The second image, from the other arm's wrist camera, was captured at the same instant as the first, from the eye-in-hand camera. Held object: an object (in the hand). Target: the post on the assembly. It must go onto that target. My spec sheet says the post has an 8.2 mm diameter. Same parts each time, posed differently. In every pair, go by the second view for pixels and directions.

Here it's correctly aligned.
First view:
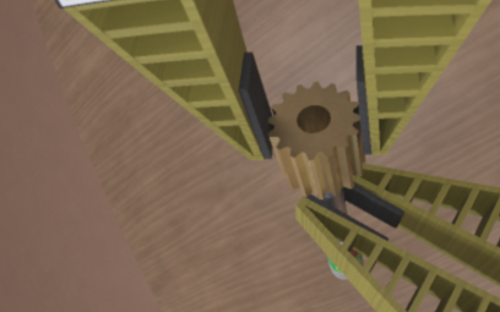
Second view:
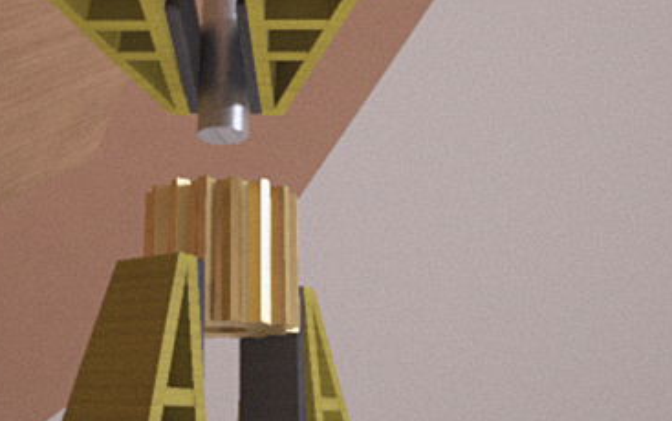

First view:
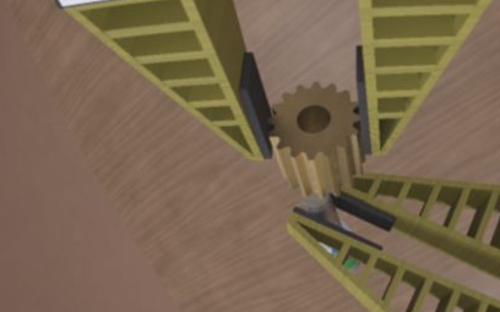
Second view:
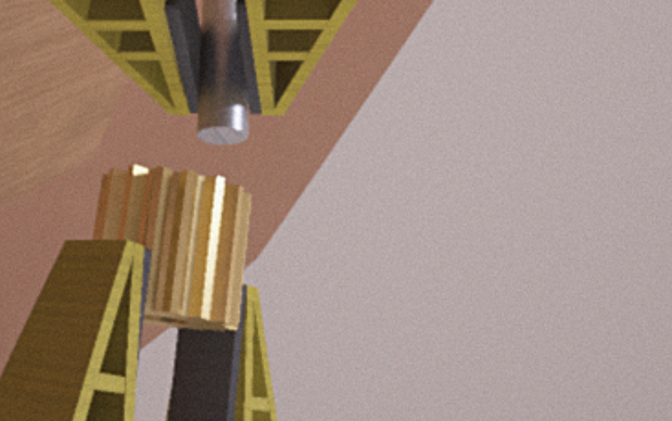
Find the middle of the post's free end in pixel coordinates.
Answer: [222, 135]
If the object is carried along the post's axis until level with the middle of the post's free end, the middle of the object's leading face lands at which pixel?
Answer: [178, 135]

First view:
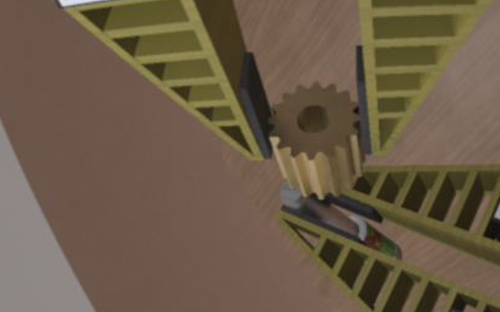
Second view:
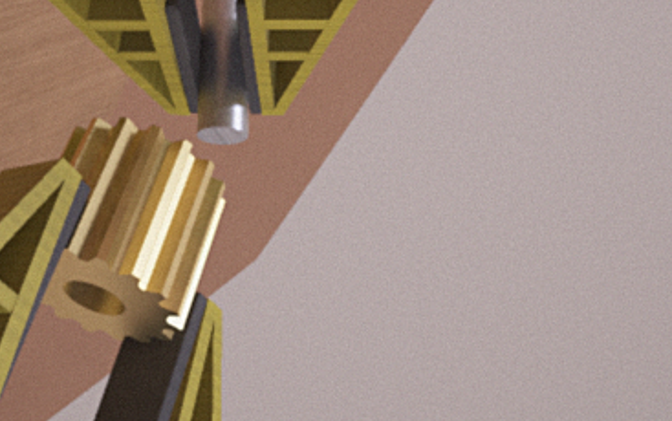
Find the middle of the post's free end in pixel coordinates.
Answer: [222, 135]
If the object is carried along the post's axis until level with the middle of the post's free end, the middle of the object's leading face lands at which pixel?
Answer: [148, 101]
